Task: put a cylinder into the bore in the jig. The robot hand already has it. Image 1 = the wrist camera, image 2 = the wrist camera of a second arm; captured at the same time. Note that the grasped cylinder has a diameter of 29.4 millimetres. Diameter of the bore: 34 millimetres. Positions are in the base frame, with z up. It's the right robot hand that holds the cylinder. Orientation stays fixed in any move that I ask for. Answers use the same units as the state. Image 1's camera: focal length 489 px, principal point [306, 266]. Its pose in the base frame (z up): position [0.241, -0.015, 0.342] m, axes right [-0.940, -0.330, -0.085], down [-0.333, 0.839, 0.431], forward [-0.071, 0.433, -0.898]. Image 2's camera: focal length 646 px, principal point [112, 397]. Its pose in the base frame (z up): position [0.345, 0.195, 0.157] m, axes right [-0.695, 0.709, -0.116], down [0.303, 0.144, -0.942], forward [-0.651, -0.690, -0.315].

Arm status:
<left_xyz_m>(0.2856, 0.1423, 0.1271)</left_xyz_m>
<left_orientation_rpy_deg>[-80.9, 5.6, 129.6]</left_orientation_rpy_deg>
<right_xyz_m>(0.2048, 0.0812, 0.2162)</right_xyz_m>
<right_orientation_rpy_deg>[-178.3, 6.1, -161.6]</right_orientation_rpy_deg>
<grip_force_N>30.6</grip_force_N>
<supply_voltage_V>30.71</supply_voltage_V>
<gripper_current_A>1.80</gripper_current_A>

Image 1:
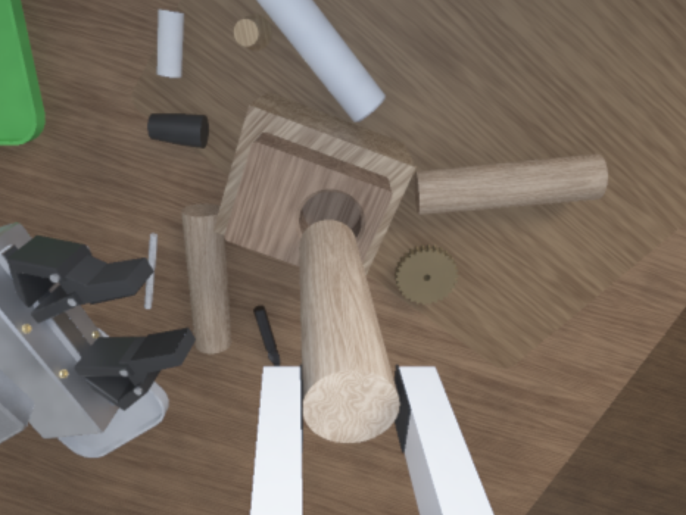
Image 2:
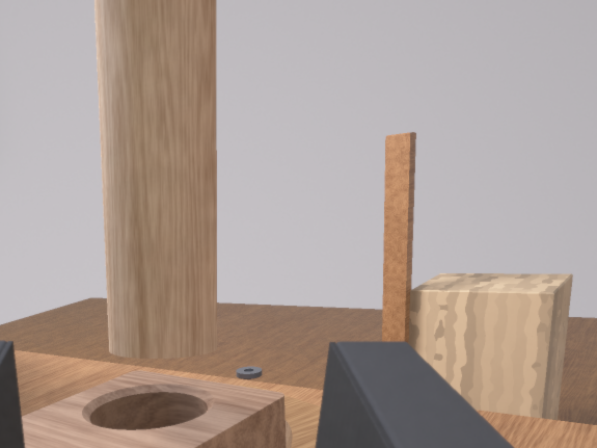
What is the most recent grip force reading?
30.6 N

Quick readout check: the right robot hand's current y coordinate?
0.0812

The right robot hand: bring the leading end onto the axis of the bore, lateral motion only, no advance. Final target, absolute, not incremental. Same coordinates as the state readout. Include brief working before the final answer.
Now at (0.2048, 0.0812, 0.2162)
Move by (0.0019, -0.0062, 0.0000)
x: 0.2048 + 0.0019 = 0.2067
y: 0.0812 - 0.0062 = 0.0750
z: 0.2162 + 0.0000 = 0.2162
=> (0.2067, 0.0750, 0.2162)

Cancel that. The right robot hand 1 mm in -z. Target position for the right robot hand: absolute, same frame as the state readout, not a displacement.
(0.2048, 0.0812, 0.2152)
